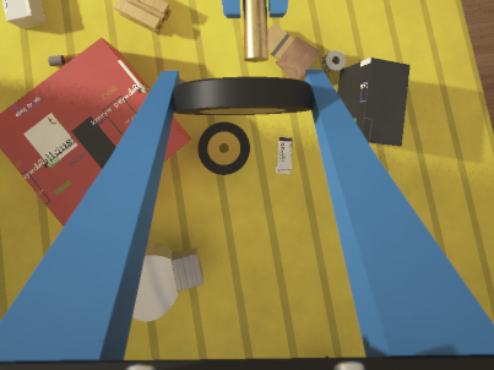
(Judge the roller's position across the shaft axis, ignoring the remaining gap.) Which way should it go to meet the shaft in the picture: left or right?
Right
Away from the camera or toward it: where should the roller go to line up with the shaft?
Toward it
